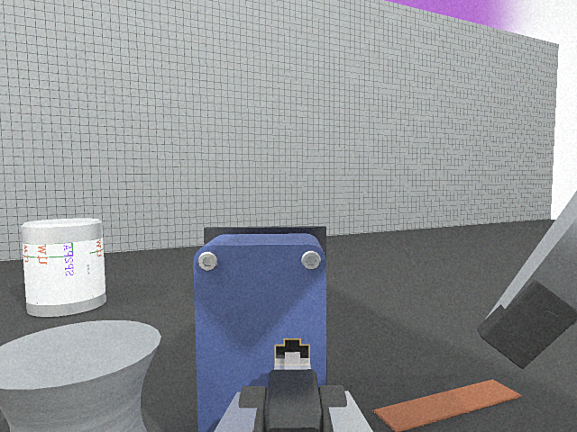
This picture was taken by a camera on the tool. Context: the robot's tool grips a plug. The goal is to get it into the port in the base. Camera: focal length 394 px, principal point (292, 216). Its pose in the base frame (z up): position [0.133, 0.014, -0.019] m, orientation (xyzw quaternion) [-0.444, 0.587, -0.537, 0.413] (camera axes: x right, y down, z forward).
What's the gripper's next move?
It's lined up and straight, so push it straight in.
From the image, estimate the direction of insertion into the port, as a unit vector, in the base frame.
[0.97, -0.26, 0.00]
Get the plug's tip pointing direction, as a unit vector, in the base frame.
[0.97, -0.26, 0.00]
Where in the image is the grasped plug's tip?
(292, 367)
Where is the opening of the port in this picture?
(292, 354)
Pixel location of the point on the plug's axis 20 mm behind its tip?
(292, 400)
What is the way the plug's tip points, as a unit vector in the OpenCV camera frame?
[0.00, -0.08, 1.00]
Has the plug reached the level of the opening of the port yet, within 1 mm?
No
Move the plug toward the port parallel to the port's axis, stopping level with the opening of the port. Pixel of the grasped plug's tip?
(292, 354)
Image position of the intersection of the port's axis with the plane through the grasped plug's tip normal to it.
(292, 367)
